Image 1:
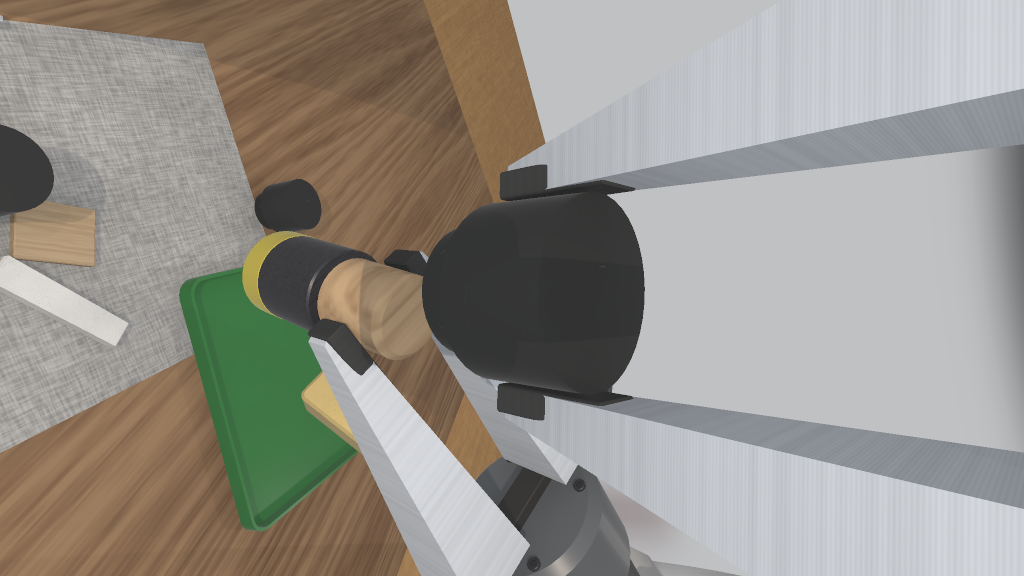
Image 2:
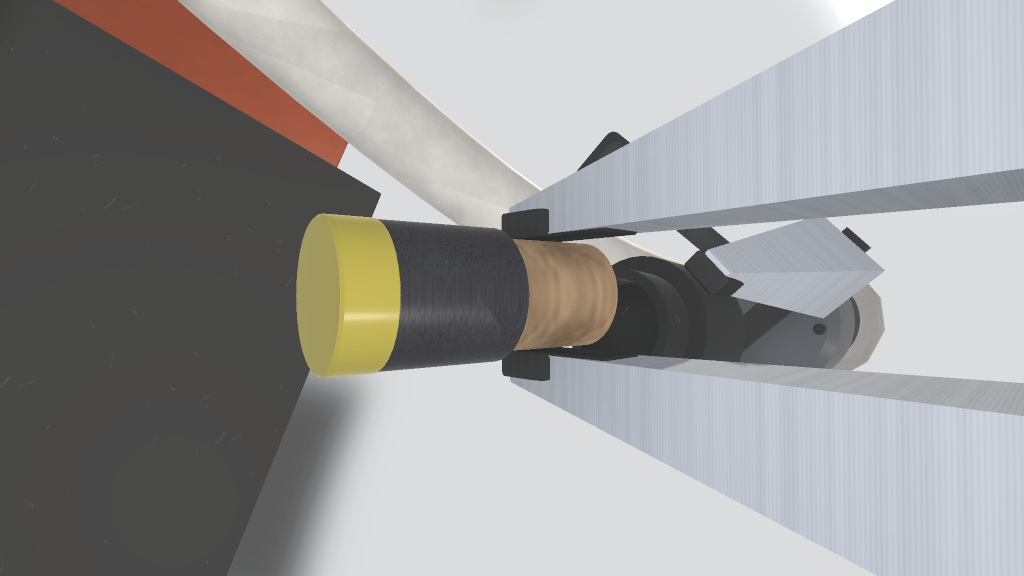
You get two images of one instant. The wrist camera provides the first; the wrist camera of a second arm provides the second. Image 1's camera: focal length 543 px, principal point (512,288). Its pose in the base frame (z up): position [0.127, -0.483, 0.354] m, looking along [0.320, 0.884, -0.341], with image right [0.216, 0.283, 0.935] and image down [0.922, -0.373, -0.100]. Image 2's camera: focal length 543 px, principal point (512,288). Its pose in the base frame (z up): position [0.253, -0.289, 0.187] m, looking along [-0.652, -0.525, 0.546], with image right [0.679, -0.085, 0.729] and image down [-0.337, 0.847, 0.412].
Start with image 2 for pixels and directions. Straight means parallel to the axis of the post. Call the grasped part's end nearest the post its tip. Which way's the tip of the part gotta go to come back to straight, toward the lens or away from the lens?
Away

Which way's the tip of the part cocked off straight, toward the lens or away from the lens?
Toward

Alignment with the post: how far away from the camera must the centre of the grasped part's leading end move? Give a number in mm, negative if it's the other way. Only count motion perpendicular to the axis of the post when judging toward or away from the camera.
-8.7

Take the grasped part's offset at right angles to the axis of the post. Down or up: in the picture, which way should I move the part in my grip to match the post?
up

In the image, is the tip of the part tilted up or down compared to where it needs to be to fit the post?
up

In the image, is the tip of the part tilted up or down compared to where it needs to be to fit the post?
up
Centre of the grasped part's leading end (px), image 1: (470,290)
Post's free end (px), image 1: (411,319)
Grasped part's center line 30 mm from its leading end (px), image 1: (566,292)
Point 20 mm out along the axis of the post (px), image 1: (464,338)
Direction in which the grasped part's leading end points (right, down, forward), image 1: [-0.77, -0.01, 0.64]
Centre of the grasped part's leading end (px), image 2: (615,326)
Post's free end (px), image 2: (586,294)
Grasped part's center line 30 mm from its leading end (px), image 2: (667,330)
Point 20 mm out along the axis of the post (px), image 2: (641,294)
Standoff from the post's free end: 18.4 mm
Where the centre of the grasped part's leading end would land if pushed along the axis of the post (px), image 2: (565,328)
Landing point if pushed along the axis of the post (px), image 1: (420,276)
